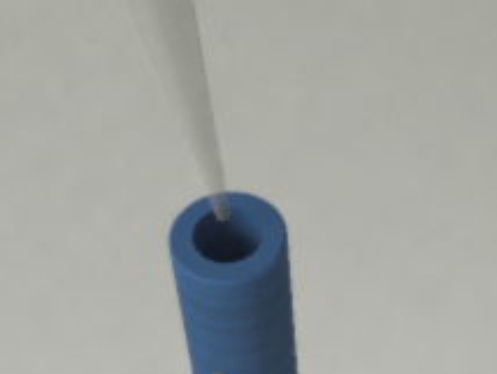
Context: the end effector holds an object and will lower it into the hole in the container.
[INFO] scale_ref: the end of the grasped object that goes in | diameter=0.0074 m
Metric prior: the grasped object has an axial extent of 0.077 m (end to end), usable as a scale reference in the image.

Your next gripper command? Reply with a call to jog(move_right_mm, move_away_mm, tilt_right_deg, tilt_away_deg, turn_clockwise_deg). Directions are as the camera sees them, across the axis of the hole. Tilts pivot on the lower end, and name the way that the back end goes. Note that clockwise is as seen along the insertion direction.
jog(0.2, -0.1, 6, -2, 0)
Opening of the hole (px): (227, 234)
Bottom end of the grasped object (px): (223, 215)
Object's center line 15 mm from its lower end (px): (195, 119)
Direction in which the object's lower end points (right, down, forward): [0.17, 0.61, 0.77]
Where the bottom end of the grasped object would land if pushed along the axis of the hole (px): (226, 234)
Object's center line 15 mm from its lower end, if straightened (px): (211, 120)
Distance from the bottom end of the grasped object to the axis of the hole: 0.2 mm
